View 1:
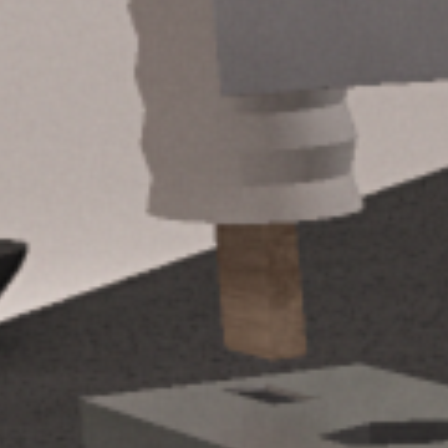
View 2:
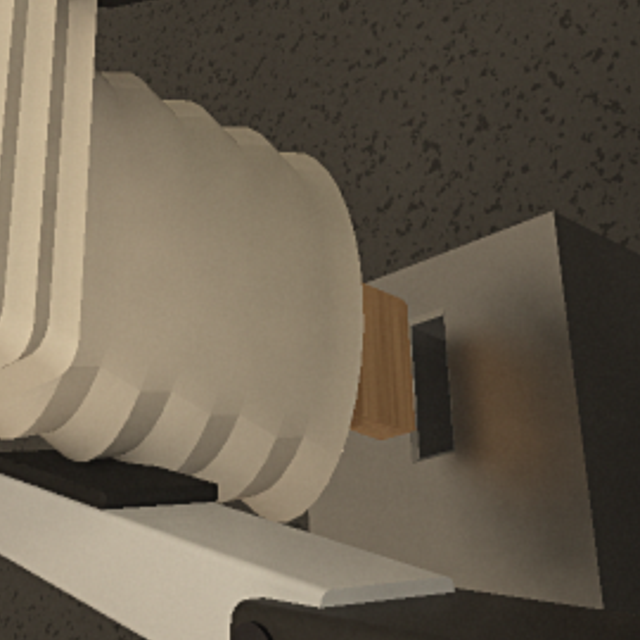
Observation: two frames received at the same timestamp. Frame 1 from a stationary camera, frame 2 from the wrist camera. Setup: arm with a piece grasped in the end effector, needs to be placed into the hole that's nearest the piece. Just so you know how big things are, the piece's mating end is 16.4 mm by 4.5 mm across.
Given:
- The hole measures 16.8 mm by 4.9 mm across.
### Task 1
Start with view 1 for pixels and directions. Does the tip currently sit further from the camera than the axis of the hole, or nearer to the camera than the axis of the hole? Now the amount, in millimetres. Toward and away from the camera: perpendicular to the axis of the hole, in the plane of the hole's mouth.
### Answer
0.1 mm further
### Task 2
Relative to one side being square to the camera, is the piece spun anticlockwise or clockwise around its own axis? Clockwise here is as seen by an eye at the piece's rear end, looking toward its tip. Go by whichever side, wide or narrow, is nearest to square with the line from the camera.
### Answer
Anticlockwise
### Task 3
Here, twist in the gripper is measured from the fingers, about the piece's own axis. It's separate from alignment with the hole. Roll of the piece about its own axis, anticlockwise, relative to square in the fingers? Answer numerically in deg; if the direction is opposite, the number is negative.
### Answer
22
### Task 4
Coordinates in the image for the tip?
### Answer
[265, 351]
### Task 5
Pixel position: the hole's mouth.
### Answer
[269, 394]
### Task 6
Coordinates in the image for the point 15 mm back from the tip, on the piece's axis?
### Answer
[254, 233]
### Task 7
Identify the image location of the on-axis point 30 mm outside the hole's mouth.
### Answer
[250, 156]
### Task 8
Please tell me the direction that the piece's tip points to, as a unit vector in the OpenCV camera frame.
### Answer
[0.10, 0.99, 0.09]
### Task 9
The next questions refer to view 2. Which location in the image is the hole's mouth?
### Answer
[427, 384]
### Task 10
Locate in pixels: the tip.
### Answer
[396, 371]
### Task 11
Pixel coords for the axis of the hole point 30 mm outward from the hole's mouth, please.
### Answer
[241, 310]
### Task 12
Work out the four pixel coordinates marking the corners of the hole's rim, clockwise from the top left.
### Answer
[407, 324], [439, 313], [450, 448], [415, 456]
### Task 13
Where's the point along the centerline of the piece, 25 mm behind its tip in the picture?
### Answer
[237, 309]
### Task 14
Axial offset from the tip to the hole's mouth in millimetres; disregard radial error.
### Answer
5.3 mm
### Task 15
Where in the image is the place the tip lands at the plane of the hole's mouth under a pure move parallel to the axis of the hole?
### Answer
[427, 383]
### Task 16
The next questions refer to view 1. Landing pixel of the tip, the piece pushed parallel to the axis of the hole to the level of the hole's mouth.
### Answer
[268, 393]
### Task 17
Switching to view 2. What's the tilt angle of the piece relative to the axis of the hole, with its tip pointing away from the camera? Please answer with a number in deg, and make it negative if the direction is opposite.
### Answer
-1
